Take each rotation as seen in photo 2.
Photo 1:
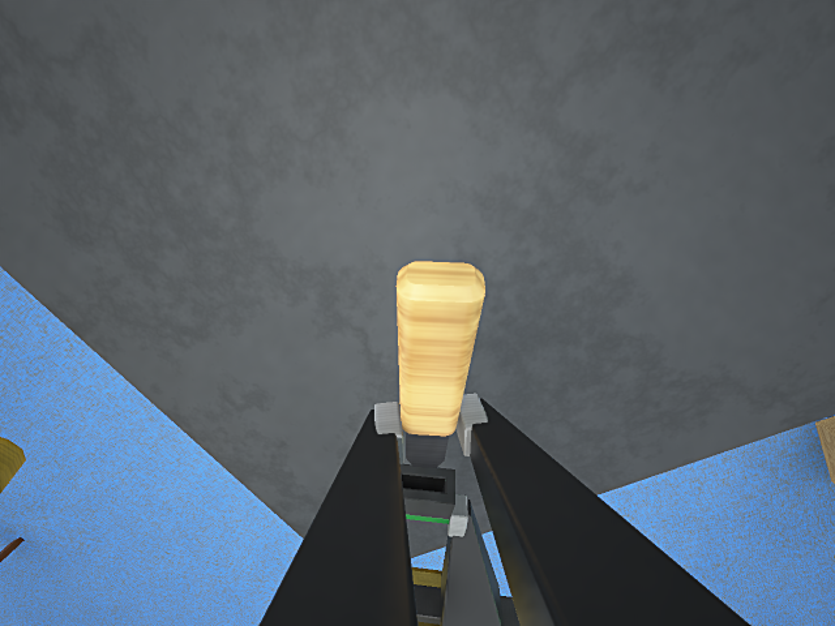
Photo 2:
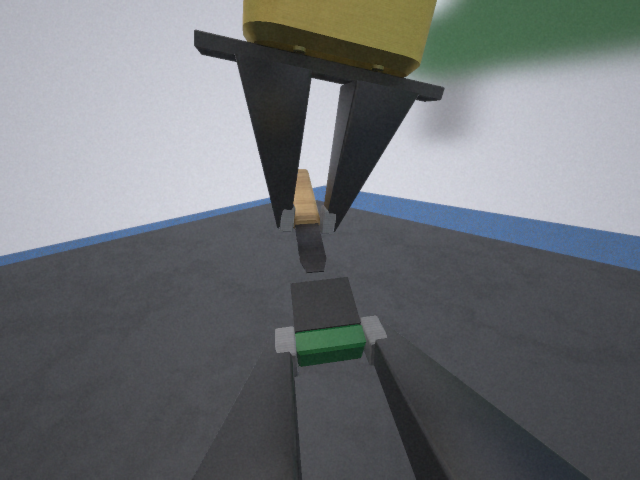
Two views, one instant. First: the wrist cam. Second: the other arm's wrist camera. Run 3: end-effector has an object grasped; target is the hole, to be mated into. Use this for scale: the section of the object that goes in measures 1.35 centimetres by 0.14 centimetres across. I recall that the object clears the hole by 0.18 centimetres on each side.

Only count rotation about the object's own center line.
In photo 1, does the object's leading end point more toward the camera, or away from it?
away
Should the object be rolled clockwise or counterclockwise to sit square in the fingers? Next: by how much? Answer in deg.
clockwise, 10.3°
